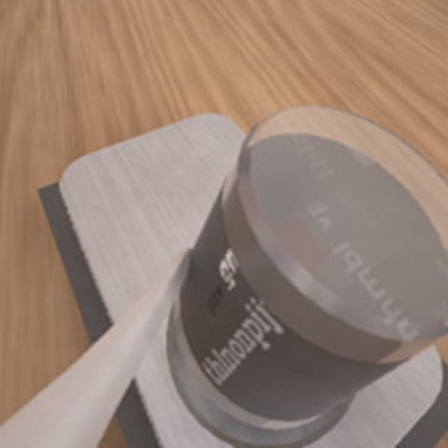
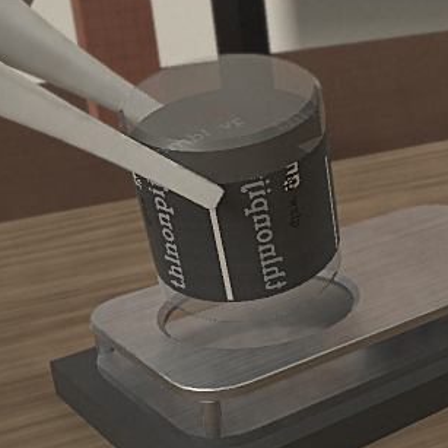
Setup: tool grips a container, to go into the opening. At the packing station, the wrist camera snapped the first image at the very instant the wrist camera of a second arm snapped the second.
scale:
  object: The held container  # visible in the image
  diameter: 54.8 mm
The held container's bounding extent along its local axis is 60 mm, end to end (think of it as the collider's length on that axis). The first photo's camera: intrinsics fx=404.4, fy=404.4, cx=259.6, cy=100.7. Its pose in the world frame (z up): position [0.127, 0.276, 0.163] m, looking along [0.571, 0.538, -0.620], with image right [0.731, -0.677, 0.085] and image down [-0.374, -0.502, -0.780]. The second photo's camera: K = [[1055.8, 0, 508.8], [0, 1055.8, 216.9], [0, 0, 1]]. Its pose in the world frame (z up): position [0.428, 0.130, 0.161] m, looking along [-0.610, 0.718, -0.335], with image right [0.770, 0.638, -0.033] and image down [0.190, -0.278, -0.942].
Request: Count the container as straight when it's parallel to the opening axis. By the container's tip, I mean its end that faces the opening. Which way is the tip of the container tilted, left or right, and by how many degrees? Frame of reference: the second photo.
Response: Right, 3 degrees
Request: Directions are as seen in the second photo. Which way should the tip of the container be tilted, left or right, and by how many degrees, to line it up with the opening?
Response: Left, 3 degrees
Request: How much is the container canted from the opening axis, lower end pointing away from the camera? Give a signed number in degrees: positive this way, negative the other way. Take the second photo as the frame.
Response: +15
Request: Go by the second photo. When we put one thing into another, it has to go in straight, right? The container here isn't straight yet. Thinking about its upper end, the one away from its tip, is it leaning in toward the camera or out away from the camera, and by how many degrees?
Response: In toward the camera, 15 degrees.
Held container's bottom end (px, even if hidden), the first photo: (265, 313)
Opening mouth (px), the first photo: (266, 326)
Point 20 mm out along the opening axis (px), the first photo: (273, 295)
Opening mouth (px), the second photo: (260, 303)
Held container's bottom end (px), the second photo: (252, 268)
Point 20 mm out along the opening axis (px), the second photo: (252, 243)
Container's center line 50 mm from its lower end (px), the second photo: (226, 126)
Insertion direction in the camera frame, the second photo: [0.03, 0.94, 0.33]
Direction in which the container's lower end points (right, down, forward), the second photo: [0.01, 0.82, 0.57]
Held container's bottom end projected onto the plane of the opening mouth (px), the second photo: (256, 302)
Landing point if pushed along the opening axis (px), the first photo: (261, 329)
